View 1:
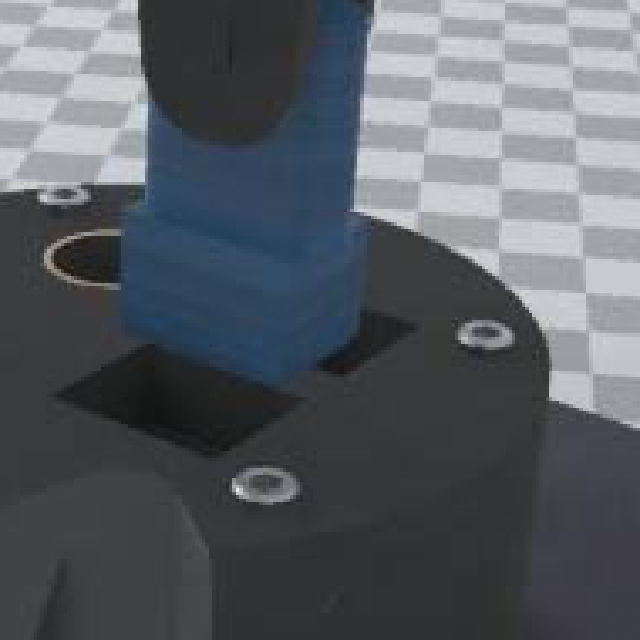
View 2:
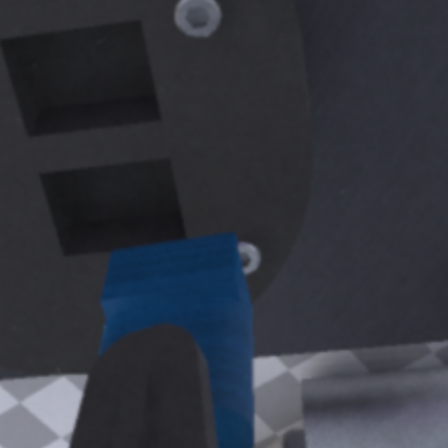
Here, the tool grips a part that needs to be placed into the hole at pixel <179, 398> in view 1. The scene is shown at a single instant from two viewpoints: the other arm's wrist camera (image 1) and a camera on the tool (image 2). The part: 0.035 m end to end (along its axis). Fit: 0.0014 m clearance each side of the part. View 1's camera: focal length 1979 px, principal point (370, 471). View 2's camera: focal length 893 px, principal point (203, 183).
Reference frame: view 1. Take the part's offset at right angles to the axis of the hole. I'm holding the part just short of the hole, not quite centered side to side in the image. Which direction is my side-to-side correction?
Leftward.
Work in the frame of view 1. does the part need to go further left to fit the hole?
yes
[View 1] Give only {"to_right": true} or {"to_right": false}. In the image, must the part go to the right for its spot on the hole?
{"to_right": false}
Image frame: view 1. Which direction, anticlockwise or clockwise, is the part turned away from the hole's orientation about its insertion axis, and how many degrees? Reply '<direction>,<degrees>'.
anticlockwise,2.4
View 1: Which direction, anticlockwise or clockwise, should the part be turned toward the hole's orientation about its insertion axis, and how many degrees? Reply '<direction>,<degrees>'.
clockwise,2.4
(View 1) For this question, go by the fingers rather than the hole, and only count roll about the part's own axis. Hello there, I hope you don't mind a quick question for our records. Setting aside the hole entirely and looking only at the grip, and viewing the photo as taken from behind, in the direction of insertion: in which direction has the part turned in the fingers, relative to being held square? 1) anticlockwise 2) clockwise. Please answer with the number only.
2
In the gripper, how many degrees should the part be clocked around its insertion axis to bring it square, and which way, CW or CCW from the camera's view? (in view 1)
9.6° CCW
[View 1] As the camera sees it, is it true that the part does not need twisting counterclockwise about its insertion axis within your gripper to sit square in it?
No
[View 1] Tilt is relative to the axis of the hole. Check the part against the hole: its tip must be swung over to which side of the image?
Right
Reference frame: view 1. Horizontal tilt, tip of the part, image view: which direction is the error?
Left
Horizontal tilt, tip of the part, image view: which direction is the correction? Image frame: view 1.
Right
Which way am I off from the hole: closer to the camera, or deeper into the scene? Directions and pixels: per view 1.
Closer to the camera.
